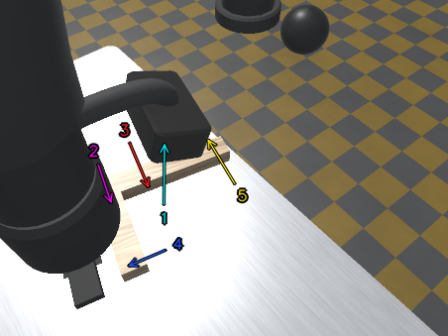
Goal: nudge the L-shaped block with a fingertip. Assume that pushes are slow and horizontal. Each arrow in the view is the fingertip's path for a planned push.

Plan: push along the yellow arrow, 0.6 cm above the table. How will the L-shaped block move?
It slides, and turns counterclockwise by about 20° (seen from above).
